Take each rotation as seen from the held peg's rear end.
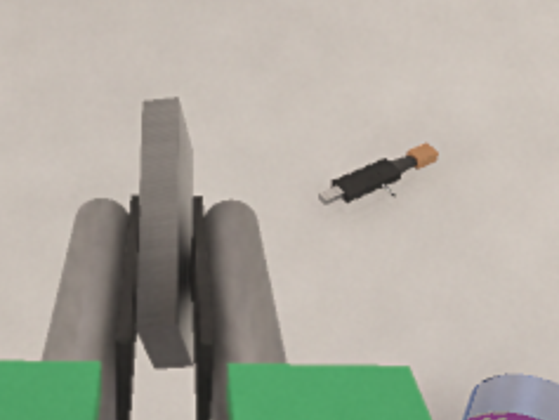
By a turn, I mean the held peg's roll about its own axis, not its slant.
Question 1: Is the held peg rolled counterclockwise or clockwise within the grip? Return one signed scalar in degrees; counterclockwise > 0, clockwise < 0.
11
